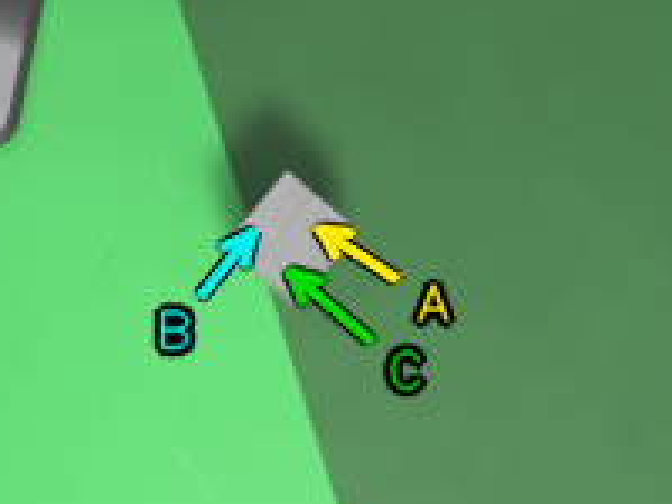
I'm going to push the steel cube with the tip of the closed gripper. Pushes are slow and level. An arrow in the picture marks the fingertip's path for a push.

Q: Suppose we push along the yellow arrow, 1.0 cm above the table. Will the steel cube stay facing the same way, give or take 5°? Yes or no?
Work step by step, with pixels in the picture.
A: The push goes from (394, 277) to (320, 229).
In the picture, it goes mostly left.
The center of mass is at (290, 242).
The push's line passes above the center of mass.
Pushing left, above the center of mass, turns it counterclockwise.
Answer: No
